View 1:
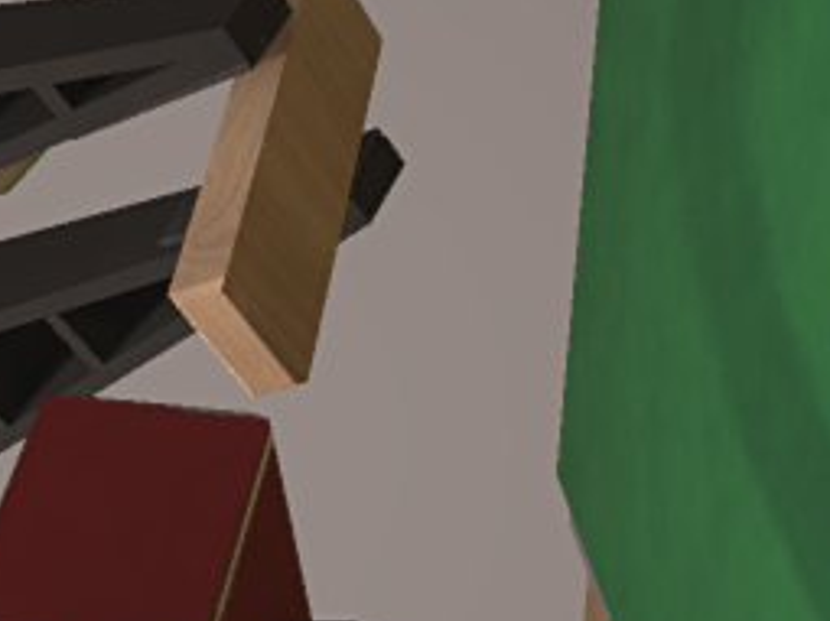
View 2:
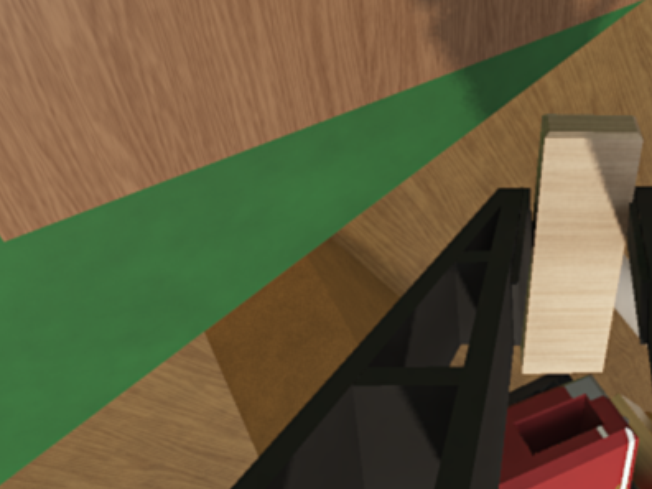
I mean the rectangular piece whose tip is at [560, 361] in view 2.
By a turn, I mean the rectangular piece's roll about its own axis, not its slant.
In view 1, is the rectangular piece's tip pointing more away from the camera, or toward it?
toward
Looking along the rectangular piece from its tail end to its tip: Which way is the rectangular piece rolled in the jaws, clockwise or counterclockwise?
counterclockwise
